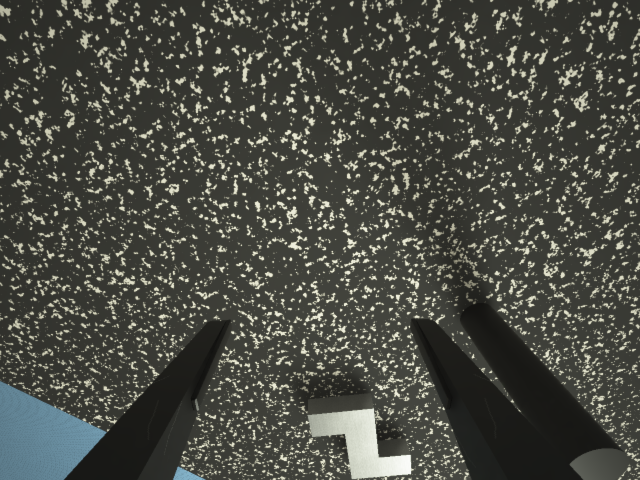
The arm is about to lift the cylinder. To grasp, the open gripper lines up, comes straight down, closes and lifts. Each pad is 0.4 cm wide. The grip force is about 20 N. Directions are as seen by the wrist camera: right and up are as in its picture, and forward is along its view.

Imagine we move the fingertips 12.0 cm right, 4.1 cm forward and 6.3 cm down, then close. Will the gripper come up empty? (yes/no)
no

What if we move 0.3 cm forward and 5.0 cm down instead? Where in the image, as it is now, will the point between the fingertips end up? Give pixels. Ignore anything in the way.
[321, 457]

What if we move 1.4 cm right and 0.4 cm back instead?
[361, 327]
